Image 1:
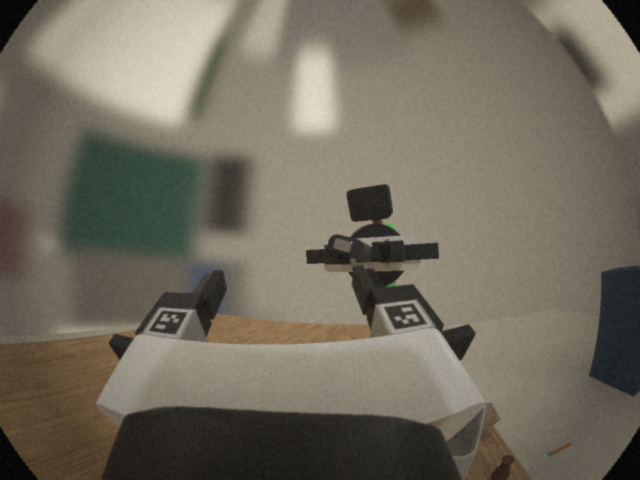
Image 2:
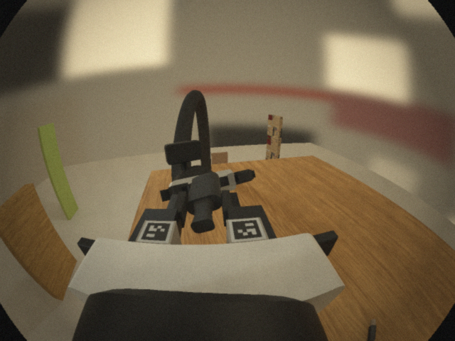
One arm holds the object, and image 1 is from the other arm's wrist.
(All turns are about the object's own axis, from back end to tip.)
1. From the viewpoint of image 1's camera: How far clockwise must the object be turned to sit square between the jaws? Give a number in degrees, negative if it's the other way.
-17
